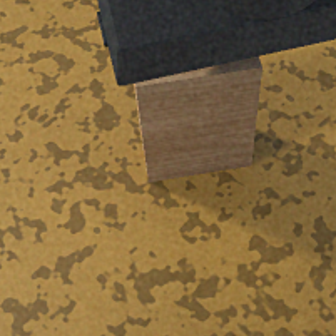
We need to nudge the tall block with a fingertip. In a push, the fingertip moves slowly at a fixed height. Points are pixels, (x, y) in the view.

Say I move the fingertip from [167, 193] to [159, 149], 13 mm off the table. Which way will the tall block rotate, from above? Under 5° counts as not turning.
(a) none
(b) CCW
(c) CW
c
